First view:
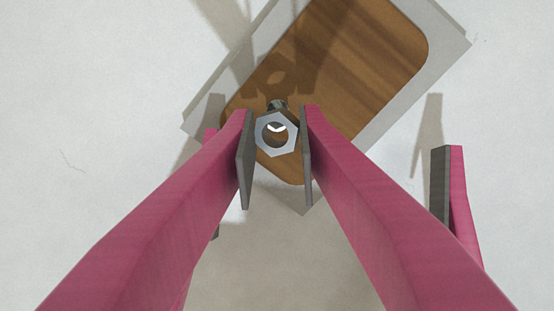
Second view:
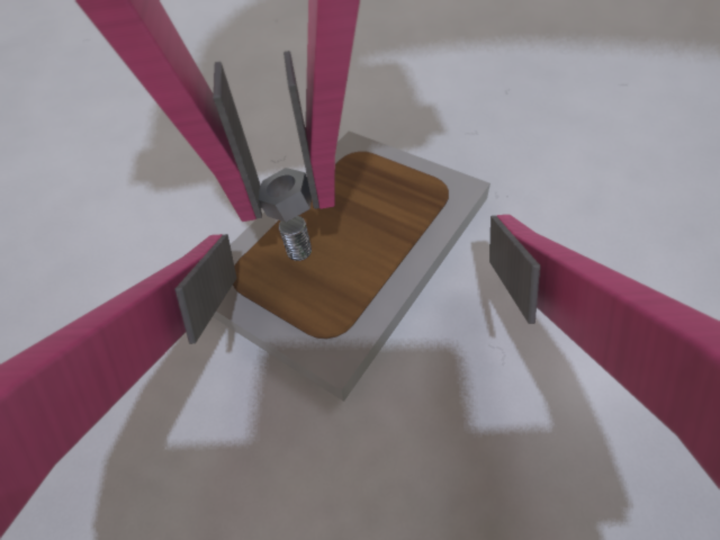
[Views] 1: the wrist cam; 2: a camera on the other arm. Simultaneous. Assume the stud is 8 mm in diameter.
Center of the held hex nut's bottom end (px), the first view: (280, 128)
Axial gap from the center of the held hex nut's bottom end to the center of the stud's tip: 7.8 mm
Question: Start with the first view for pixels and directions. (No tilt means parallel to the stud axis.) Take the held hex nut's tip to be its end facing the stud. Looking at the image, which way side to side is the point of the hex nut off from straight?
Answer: Right
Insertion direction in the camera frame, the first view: [0.02, -0.39, 0.92]
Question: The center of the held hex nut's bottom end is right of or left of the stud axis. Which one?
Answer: Right
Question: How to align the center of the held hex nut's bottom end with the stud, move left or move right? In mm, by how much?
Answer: 1.2 mm left
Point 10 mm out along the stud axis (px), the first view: (276, 132)
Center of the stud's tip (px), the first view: (277, 121)
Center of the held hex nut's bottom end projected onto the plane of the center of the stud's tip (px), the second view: (296, 223)
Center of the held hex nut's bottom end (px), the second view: (291, 203)
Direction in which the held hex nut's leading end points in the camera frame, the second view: [0.30, 0.61, 0.74]
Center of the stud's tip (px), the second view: (292, 224)
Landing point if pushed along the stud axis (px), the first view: (280, 120)
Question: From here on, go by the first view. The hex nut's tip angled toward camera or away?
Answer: away
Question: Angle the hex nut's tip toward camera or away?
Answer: toward
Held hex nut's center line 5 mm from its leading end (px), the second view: (283, 190)
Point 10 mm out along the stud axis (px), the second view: (285, 199)
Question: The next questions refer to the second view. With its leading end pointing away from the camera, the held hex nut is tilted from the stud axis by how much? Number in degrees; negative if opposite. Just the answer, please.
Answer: -6
